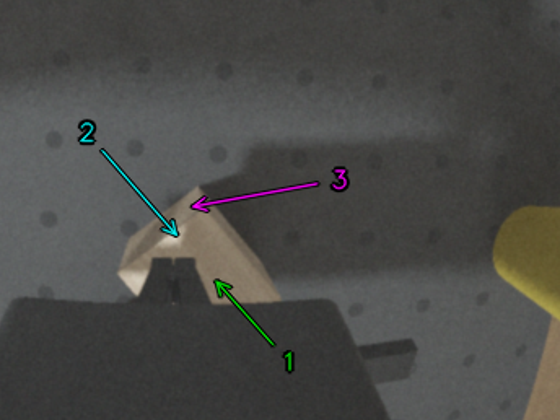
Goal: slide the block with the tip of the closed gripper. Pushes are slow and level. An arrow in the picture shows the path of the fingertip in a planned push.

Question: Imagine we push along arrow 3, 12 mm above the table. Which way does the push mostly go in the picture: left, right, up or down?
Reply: left

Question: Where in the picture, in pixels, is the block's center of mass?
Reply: [197, 267]

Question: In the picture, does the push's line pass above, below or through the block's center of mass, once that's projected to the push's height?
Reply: Above it

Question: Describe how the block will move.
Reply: It slides, and turns counterclockwise by about 40° (seen from above).
